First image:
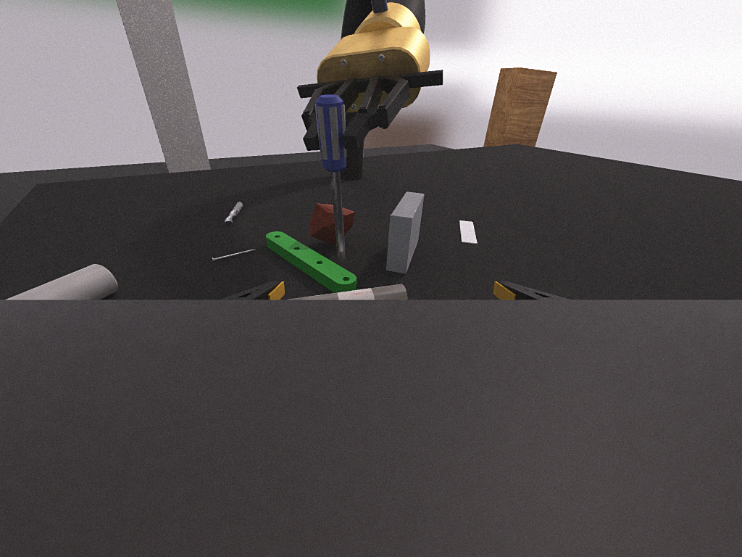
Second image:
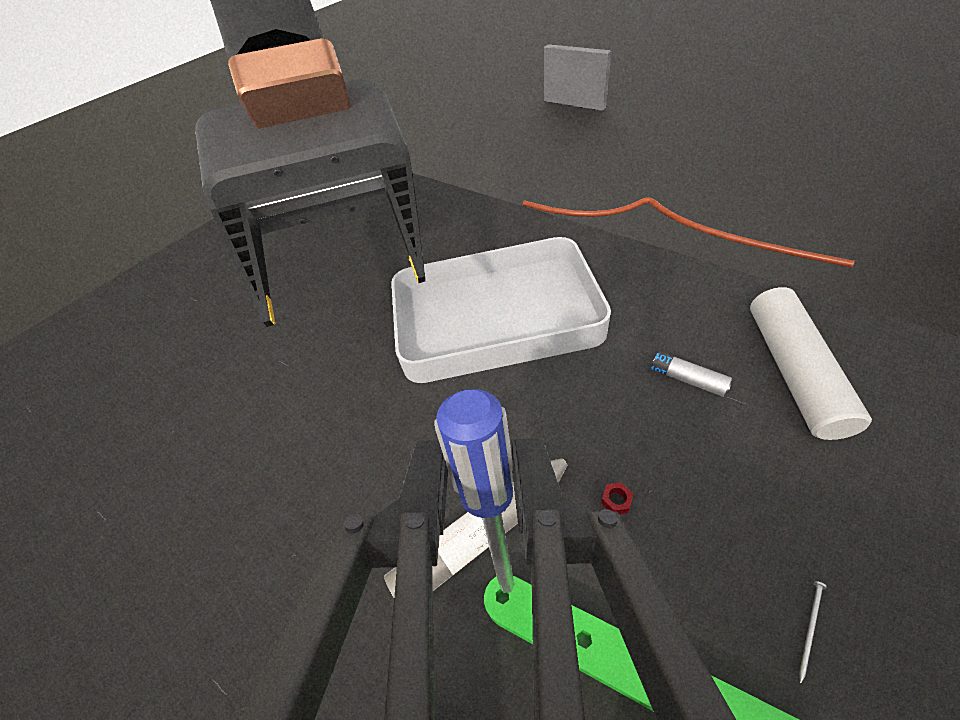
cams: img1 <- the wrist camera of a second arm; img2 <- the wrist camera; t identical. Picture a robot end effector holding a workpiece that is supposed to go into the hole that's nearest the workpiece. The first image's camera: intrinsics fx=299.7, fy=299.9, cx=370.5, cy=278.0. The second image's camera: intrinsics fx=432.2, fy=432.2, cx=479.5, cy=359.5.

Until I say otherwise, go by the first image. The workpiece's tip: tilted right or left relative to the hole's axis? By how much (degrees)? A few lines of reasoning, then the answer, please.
Tip at (341, 258)
50 mm back along its center line: (338, 209)
If it were straight, that would be at (341, 206)
The difference has a component of 2.9 px left
At about 1.18 px/mm, that's 2.9 / 1.18 = 2.5 mm
Its back end leans asin(2.5 / 50) = 3° that way, so its tip points right
Answer: Right, 3°
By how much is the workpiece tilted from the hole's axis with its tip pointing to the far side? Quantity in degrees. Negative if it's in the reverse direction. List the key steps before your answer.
If it were straight, the workpiece would be seen about 62° from end-on
It's seen about 55° from end-on
Its back end leans 62 - 55 = 7° to the near side, so its tip points to the far side
Answer: 7
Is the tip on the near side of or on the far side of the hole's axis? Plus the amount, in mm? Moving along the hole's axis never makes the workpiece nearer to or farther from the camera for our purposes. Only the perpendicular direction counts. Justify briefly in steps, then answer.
Tip at (341, 258), hole at (346, 278)
Gap along the axis ≈ 22.5 mm
Pushed straight in, it lands at (342, 278)
Its miss has a component of 0.7 px to the far side
Scale that way ≈ 0.54 px/mm
Offset = 0.7 / 0.54 = 1.3 mm
Answer: Far side, 1.3 mm
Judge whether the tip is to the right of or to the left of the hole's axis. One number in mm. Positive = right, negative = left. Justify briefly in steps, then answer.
Tip at (341, 258), hole at (346, 278)
Gap along the axis ≈ 22.5 mm
Pushed straight in, it lands at (342, 278)
Its miss has a component of 3.9 px left
Scale that way ≈ 1.02 px/mm
Offset = 3.9 / 1.02 = 3.8 mm
Answer: -3.8
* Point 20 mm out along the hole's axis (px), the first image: (345, 261)
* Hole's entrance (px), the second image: (502, 596)
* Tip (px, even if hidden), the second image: (507, 585)
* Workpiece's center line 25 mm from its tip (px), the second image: (502, 564)
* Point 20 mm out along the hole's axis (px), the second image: (499, 587)
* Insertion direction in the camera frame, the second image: [0.12, 0.62, 0.77]
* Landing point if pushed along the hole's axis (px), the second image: (510, 595)
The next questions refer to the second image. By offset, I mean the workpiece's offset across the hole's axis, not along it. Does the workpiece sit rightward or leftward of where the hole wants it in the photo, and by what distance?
Rightward, 4.1 mm
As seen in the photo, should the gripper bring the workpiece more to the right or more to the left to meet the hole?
It should bring it more to the left.
